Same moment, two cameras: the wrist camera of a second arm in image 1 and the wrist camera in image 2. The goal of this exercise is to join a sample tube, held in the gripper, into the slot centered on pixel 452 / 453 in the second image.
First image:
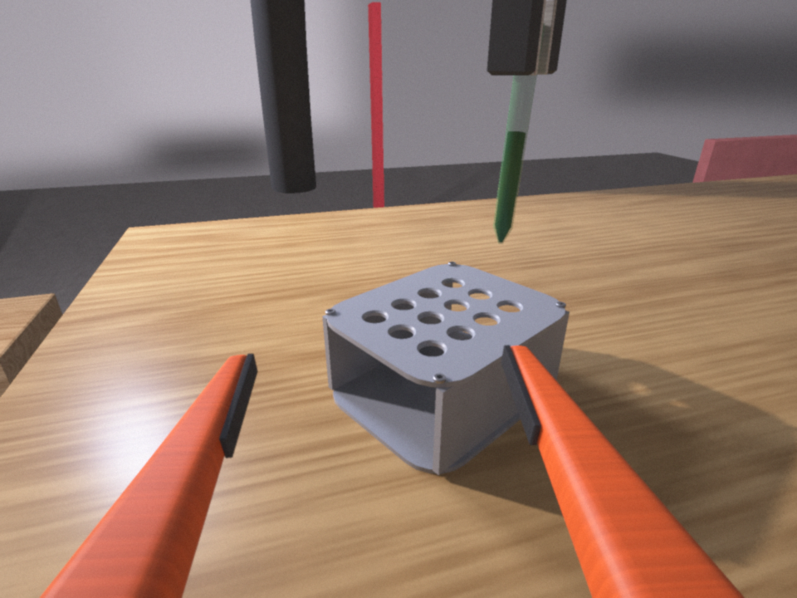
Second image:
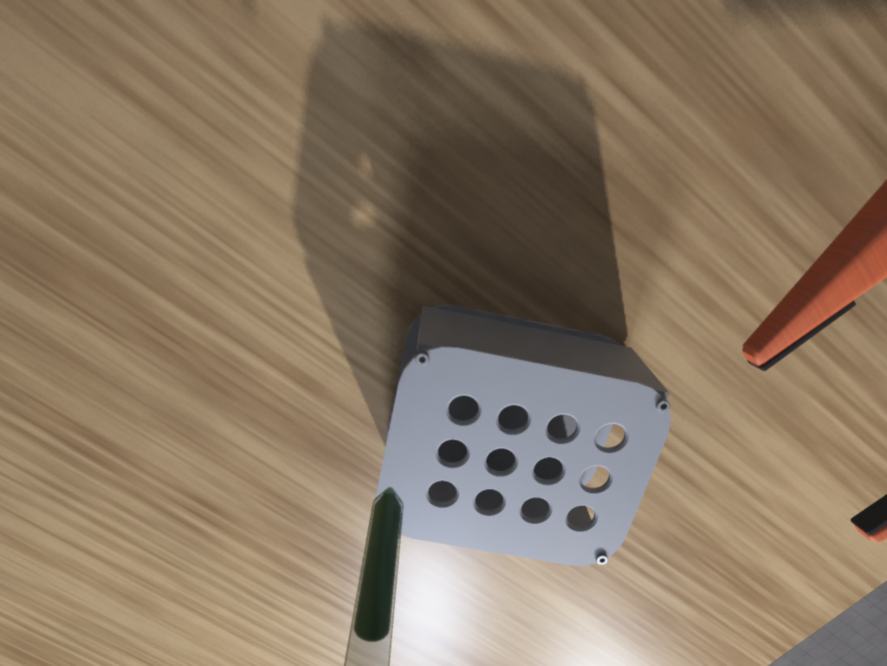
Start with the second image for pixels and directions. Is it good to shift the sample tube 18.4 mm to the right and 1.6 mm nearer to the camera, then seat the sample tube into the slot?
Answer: Not yet. Tilt the sample tube's rear end 2.8° further from the camera, pivoting on its leading end. Then make that move, and push it straight in.
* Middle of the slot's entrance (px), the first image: (480, 293)
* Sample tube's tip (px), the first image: (500, 243)
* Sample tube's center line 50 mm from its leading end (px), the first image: (517, 129)
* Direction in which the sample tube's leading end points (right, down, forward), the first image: [-0.03, 0.87, 0.49]
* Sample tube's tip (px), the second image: (390, 490)
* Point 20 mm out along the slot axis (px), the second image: (453, 492)
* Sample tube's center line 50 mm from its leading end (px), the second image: (371, 633)
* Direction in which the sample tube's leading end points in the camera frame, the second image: [-0.02, -0.31, 0.95]
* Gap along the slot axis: 18.3 mm
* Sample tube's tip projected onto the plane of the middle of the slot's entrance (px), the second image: (395, 454)
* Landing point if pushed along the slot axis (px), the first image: (496, 279)
